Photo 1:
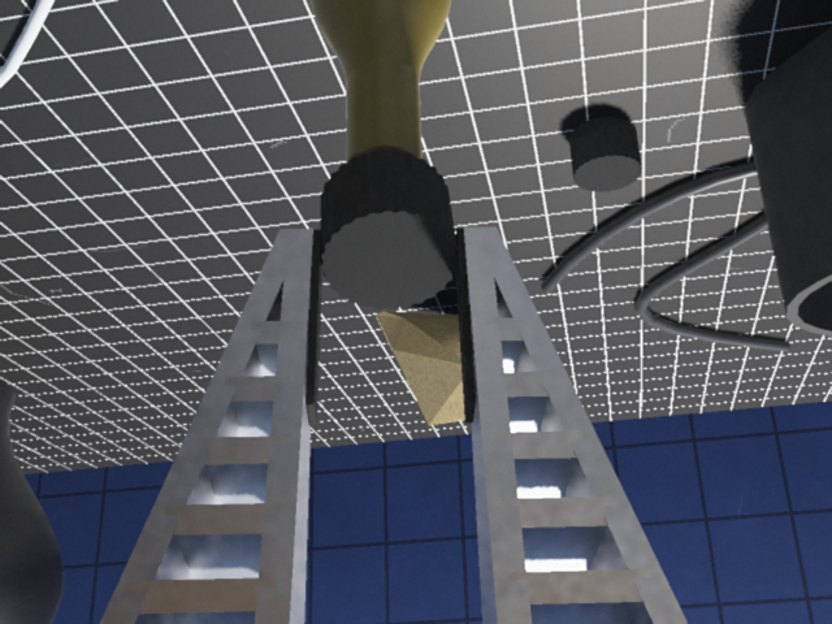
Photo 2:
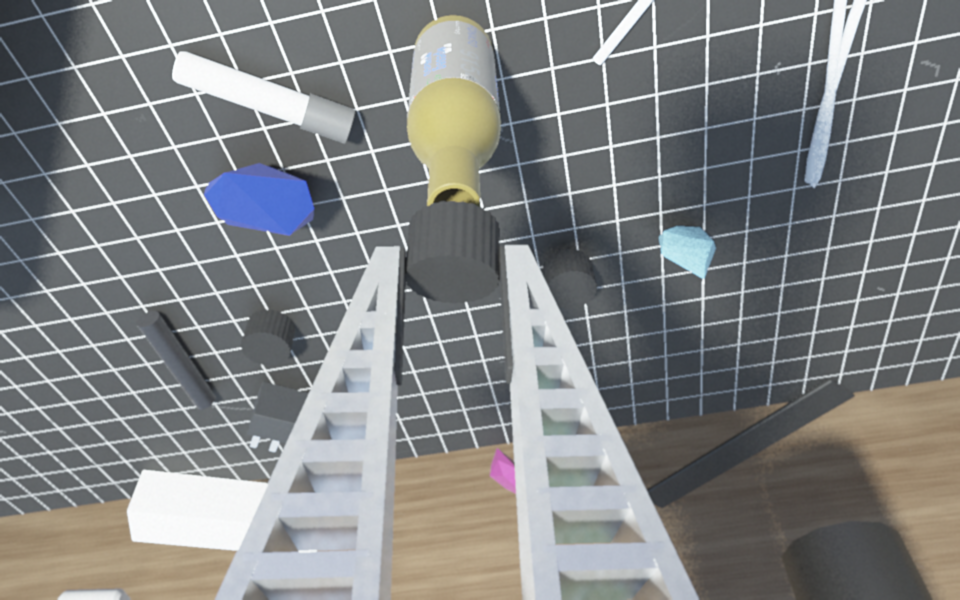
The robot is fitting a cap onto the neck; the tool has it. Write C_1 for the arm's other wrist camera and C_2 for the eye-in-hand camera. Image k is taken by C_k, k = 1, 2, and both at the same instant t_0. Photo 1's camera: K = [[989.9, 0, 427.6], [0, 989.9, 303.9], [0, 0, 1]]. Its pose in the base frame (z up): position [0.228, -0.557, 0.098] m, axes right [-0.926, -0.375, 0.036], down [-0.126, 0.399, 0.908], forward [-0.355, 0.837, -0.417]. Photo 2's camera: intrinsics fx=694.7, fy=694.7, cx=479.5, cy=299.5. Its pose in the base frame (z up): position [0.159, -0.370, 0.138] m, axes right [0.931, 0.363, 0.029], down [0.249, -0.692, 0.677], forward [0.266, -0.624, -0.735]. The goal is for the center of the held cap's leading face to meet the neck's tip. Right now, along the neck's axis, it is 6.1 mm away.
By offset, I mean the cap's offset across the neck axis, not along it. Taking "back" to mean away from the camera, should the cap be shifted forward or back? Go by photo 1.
back

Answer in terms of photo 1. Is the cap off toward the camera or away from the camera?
toward the camera

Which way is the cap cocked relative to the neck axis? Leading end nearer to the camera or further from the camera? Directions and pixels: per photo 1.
Further

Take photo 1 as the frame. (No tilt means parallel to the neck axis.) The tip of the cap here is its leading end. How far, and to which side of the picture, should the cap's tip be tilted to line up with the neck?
2° to the right

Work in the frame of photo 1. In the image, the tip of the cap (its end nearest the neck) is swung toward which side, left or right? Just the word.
left
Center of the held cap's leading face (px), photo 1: [385, 202]
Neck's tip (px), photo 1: [384, 168]
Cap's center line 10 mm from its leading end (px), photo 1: [389, 252]
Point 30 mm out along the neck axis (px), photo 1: [388, 367]
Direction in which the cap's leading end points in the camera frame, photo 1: [-0.08, -0.73, 0.68]
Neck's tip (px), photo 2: [454, 206]
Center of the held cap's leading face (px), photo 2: [454, 228]
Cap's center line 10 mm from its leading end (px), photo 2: [452, 272]
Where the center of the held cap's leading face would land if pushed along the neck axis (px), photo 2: [454, 210]
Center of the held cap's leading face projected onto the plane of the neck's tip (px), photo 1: [384, 164]

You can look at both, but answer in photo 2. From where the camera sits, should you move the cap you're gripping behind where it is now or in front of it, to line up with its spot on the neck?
In front

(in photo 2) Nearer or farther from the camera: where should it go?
nearer
